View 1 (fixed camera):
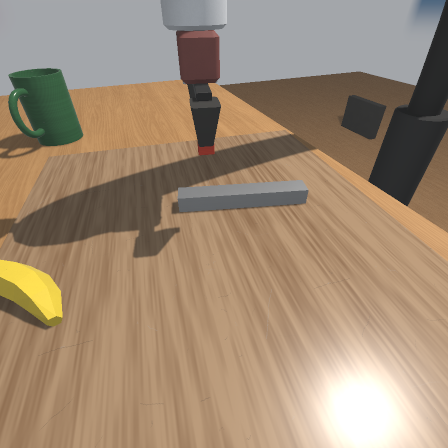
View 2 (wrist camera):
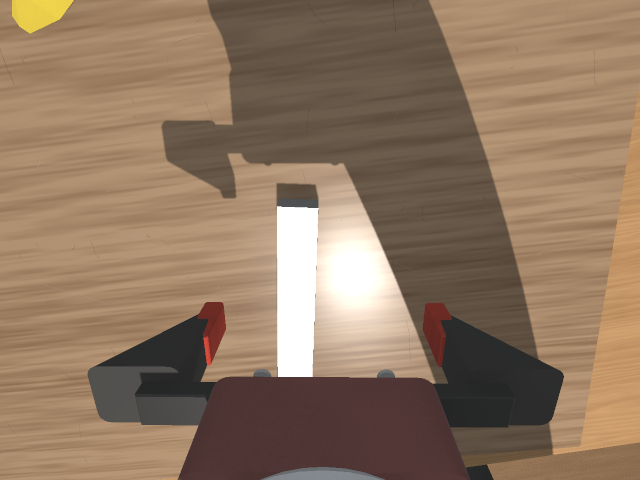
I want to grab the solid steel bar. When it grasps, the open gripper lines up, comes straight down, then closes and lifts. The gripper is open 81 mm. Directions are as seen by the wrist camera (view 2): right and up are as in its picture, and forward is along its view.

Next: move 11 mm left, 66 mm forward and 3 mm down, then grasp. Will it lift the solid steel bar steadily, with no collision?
Yes.
